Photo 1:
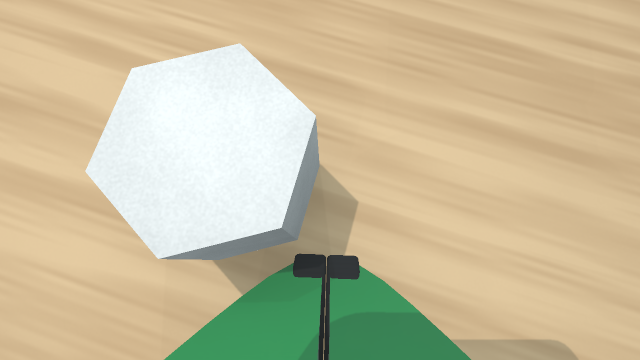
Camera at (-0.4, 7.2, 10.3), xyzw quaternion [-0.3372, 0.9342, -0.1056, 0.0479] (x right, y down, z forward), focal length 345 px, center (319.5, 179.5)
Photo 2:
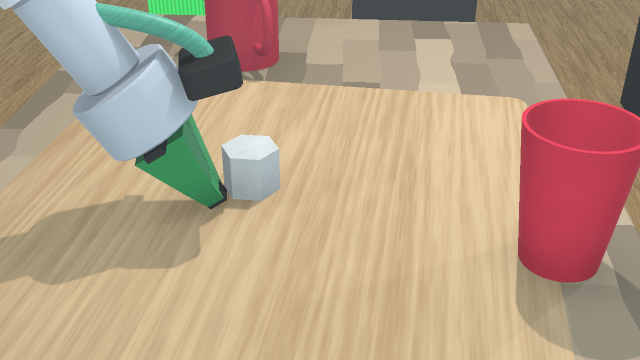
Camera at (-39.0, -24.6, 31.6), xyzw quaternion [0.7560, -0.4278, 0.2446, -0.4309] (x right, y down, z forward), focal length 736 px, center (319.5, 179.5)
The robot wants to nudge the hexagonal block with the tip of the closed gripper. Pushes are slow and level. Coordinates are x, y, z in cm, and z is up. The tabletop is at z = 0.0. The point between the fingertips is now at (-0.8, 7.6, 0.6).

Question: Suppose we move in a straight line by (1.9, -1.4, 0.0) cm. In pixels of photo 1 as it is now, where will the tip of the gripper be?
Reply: (306, 196)

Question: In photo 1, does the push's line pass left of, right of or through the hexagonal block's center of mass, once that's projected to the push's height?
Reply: Right of it

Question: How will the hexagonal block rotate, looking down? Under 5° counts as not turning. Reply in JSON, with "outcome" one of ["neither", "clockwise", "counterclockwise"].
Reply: {"outcome": "counterclockwise"}

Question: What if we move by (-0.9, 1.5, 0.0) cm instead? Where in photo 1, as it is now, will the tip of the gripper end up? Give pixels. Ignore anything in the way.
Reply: (314, 348)
